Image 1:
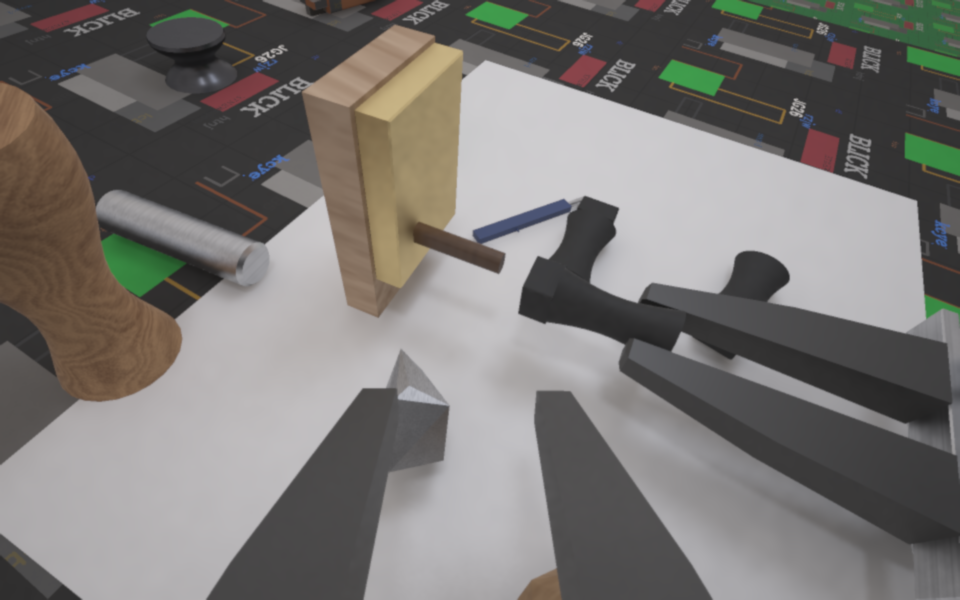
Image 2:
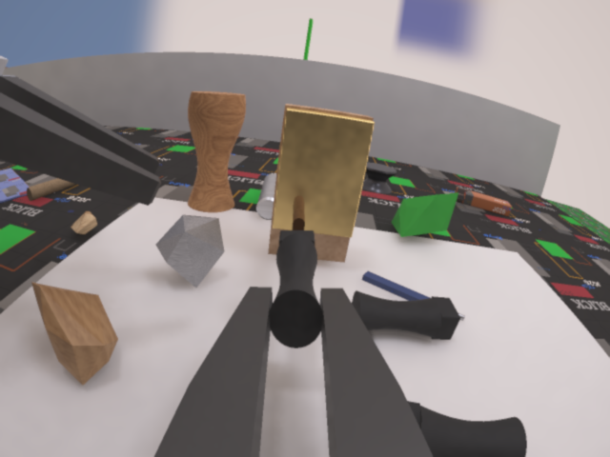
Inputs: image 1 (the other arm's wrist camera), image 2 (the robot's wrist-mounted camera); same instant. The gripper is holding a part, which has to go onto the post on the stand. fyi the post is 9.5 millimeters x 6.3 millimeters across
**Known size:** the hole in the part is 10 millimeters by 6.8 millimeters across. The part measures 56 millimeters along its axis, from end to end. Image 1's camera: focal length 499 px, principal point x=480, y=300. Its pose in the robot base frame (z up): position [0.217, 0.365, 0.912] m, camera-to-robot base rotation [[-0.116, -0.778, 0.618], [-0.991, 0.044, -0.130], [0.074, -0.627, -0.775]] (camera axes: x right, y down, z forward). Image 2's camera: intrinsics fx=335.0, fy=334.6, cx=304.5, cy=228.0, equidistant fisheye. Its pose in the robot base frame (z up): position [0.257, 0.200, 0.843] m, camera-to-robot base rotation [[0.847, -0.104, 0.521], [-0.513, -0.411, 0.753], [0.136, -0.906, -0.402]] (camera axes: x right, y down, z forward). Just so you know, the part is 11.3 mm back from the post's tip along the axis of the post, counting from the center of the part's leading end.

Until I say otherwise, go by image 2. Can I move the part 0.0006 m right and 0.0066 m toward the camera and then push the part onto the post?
No. Twist the part 7 deg clockwise, as seen from its rear end. Then make that move, and slide it straight on.
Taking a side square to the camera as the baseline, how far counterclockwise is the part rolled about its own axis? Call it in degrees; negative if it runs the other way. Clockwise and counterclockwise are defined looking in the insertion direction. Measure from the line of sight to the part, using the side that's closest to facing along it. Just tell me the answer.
1
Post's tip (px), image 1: x=502, y=263
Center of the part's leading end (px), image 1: x=527, y=285
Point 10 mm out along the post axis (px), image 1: x=526, y=272
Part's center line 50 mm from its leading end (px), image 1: x=655, y=333
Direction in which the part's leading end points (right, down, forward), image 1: [-0.91, -0.35, 0.20]
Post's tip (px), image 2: x=298, y=226
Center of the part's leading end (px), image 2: x=297, y=248
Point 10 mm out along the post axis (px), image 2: x=298, y=234
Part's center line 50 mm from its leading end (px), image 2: x=296, y=311
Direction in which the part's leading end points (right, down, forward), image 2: [-0.01, -0.40, 0.91]
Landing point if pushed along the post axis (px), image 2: x=297, y=238
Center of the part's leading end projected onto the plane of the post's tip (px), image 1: x=500, y=275
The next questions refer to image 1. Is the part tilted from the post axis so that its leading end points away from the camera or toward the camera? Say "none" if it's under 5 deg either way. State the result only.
none
